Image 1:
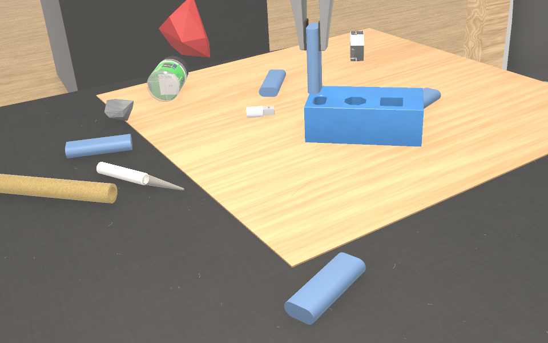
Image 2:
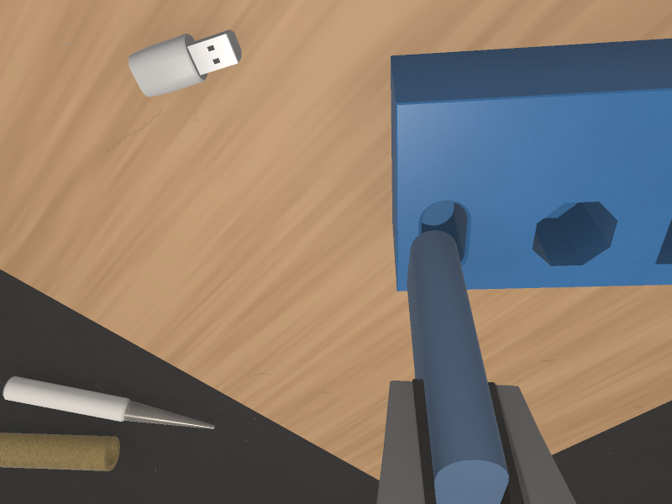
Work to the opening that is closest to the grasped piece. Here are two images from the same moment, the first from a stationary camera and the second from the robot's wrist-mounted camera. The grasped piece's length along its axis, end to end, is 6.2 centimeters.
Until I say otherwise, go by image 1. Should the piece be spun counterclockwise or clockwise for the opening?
Counterclockwise

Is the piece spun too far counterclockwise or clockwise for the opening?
Clockwise
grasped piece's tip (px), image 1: (315, 89)
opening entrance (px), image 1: (319, 99)
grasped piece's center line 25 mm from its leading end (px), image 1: (314, 64)
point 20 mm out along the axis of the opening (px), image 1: (319, 80)
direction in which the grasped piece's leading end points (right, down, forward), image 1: [0.05, 0.88, 0.47]
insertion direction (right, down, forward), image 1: [0.05, 0.88, 0.47]
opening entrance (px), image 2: (443, 239)
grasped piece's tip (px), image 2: (430, 266)
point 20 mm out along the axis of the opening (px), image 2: (453, 287)
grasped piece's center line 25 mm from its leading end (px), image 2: (441, 336)
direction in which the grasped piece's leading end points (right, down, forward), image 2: [0.05, -0.60, 0.80]
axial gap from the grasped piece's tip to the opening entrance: 10.5 mm
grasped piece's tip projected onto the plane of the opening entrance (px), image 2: (427, 242)
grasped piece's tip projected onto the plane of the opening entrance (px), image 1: (315, 100)

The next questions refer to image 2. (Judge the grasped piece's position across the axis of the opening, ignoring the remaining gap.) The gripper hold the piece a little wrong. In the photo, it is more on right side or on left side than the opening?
Left side

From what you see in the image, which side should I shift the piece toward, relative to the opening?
The right
